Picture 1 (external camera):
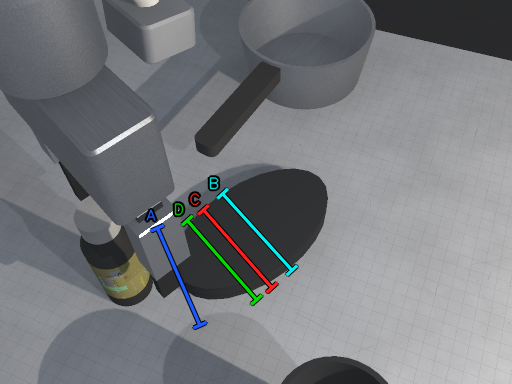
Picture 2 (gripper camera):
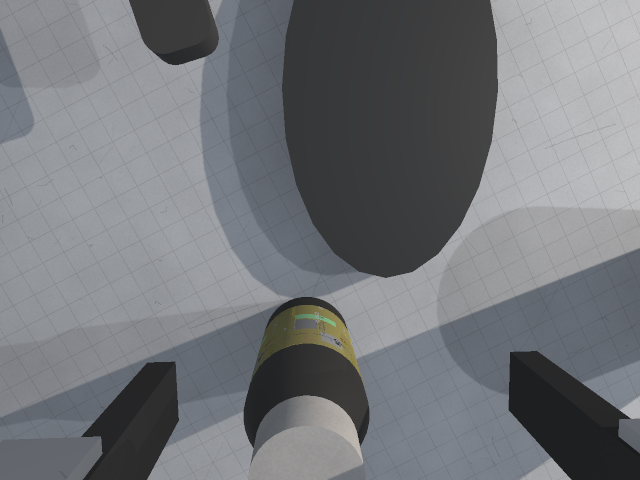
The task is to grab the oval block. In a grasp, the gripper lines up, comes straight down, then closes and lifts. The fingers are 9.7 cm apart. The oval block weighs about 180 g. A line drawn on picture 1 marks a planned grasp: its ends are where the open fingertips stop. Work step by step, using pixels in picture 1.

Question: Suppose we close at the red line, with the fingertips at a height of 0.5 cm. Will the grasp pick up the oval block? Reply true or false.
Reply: Open fingertips: (203, 209) and (271, 287)
Way in: clear.
The fingers overlap it by 1.5 cm from their tips.
Width at the pads: 8.3 cm
Once gripped, the pads press on it about 5° from head-on.
Weight: about 180 g
Center of mass: (254, 230), 2.0 cm horizontally from the middle of where it's gripped
The pads can hold that.
Answer: true
